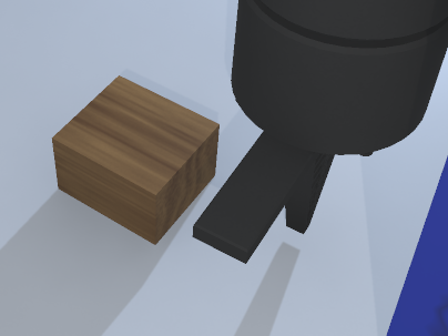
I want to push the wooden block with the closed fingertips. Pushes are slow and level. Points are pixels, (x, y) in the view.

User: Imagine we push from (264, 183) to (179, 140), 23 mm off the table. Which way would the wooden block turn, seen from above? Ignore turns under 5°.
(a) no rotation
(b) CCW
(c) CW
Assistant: b

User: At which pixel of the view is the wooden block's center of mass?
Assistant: (136, 157)

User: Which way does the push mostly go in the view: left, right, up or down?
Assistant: left
